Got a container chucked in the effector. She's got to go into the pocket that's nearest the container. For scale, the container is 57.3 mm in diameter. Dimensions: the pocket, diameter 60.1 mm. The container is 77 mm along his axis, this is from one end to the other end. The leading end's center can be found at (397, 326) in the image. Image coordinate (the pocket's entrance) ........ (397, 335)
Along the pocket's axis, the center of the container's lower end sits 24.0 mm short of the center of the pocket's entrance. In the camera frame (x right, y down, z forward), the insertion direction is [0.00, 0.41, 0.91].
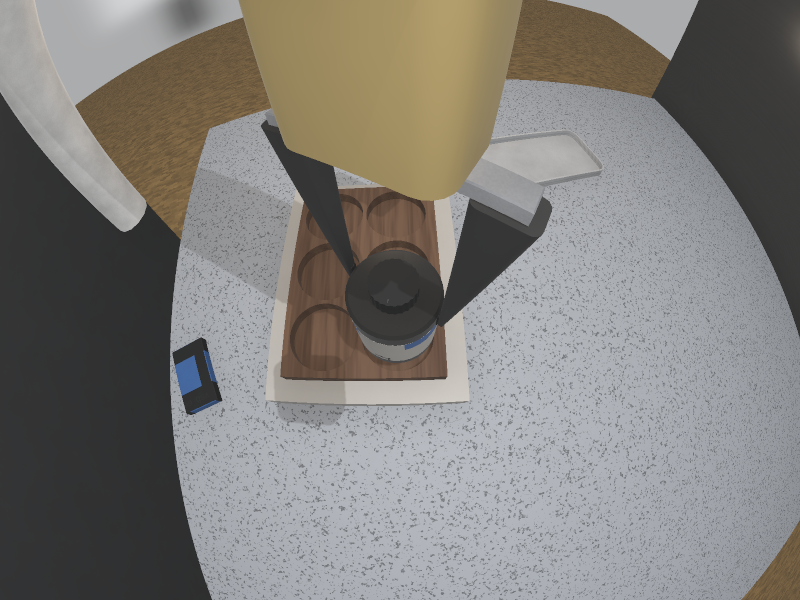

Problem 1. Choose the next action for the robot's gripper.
It's lined up and straight, so push it straight in.
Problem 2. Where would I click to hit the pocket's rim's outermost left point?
(361, 338)
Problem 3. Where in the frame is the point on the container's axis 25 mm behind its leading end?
(396, 315)
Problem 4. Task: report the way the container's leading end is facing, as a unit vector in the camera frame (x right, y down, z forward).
[0.00, 0.41, 0.91]
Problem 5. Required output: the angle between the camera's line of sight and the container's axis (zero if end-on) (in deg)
18.1
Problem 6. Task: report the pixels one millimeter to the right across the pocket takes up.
1.2
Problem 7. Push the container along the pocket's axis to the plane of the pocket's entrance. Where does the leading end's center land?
(397, 335)
